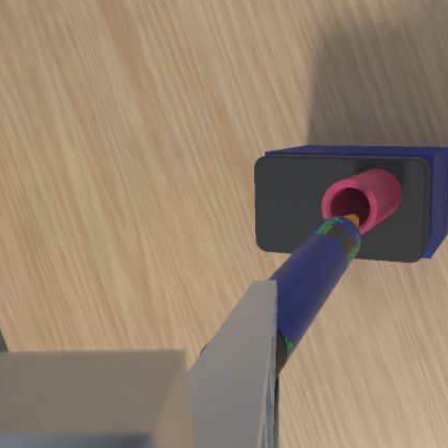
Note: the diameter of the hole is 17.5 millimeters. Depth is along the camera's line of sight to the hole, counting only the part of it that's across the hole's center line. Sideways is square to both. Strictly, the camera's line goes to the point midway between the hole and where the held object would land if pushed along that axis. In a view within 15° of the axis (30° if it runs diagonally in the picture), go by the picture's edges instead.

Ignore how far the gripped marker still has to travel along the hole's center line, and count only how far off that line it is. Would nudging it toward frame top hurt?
No
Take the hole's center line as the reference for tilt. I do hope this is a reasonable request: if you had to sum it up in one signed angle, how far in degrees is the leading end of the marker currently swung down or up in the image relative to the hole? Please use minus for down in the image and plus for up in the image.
+7°
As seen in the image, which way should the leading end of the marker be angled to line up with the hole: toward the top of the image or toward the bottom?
bottom
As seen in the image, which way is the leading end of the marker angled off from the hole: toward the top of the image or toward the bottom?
top
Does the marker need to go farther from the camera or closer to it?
Farther from the camera, by 2.4 mm.
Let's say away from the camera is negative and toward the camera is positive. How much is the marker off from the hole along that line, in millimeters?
+2.4 mm
